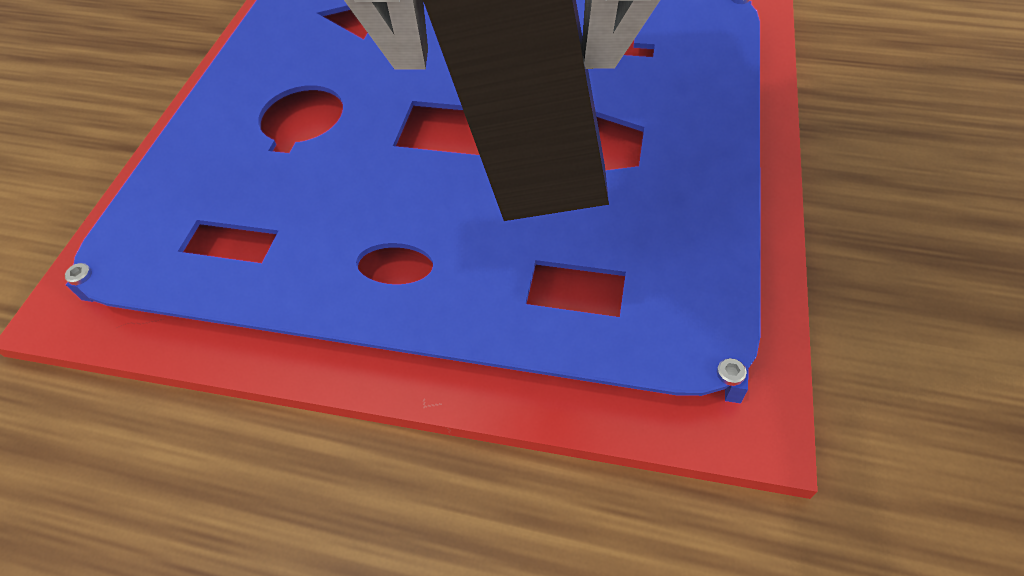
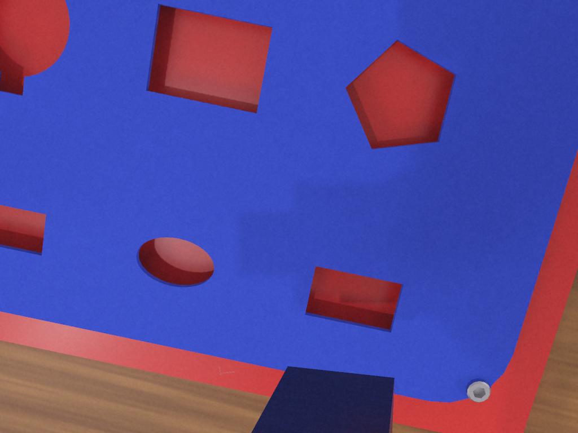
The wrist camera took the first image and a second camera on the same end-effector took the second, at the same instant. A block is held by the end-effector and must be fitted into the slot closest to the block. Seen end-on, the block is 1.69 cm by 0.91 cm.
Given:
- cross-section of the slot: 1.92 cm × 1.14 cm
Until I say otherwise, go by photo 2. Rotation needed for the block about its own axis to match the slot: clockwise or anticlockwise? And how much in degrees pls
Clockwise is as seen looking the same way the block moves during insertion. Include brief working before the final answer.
Across its tip, its midline runs from (291, 391) to (390, 403)
Matched to the slot, that would run from (292, 382) to (389, 412)
So it's rolled about 11° anticlockwise
So: 11° clockwise
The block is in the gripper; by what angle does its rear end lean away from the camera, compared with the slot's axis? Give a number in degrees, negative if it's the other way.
-4
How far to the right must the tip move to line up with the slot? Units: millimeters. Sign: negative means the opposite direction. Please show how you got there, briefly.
Tip at (339, 397), slot at (353, 299)
Gap along the axis ≈ 32.6 mm
Pushed straight in, it lands at (334, 316)
Its miss has a component of 21.6 px to the left
Scale that way ≈ 4.61 px/mm
Offset = 21.6 / 4.61 = 4.7 mm
So: +4.7
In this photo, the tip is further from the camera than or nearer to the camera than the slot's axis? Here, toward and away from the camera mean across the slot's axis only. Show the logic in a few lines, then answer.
Photo 2: tip at (339, 397), slot at (353, 299)
Photo 1: tip at (555, 194), slot at (576, 287)
Let g be the gap along the axis, d the offset away from photo 2's camera, and s the offset to the right in photo 2
s ≈ -4.7 mm
In photo 2 it looks 14.8 mm out along the axis: 0.36 g + 0.93 d + 0.05 s = 14.8
In photo 1 it looks 15.0 mm out along the axis: 0.57 g - 0.8 d + 0.17 s = 15.0
Solving: g = 32.7 mm, d = 3.5 mm
So: further
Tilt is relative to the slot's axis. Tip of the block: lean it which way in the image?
Left
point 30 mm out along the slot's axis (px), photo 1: (579, 186)
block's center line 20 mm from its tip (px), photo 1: (528, 94)
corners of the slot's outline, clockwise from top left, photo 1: (535, 260), (625, 271), (619, 317), (525, 304)
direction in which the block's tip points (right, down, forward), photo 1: [0.24, 0.59, 0.77]
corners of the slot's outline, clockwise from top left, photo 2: (315, 266), (403, 284), (391, 332), (304, 314)
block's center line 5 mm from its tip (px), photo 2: (335, 413)
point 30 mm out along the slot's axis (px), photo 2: (365, 366)
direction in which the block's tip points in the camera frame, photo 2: [0.23, -0.15, 0.96]
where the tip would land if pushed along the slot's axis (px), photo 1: (556, 304)
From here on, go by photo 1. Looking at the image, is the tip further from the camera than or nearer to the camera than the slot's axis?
nearer
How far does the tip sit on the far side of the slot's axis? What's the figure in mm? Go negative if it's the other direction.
-4.3
